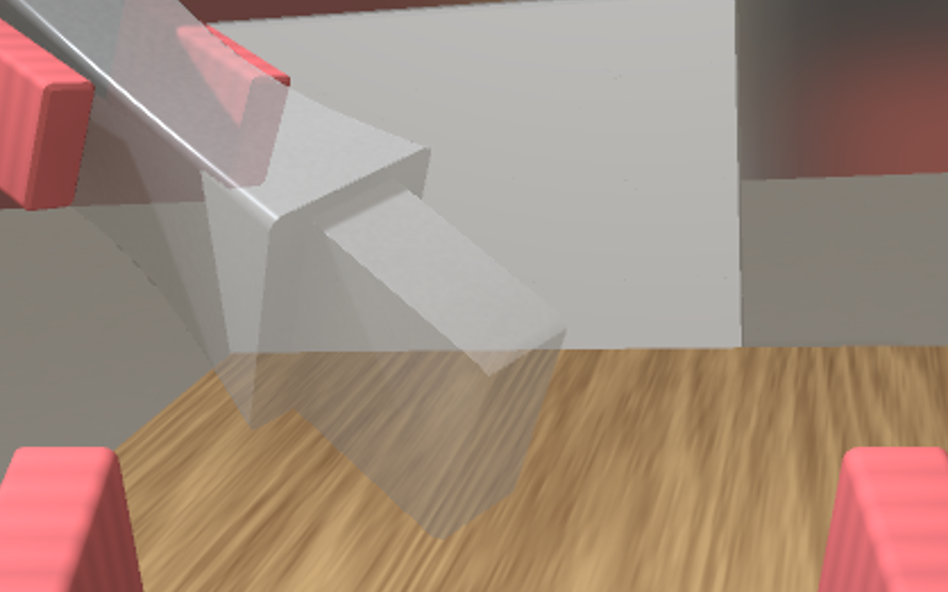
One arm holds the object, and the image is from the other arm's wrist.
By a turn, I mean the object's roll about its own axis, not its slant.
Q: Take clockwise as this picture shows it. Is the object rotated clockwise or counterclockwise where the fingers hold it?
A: counterclockwise
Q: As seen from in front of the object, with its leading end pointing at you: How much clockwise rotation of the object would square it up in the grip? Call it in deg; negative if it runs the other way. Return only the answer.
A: 18
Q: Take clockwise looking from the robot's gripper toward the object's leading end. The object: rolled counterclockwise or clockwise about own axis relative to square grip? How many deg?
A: clockwise, 18 deg
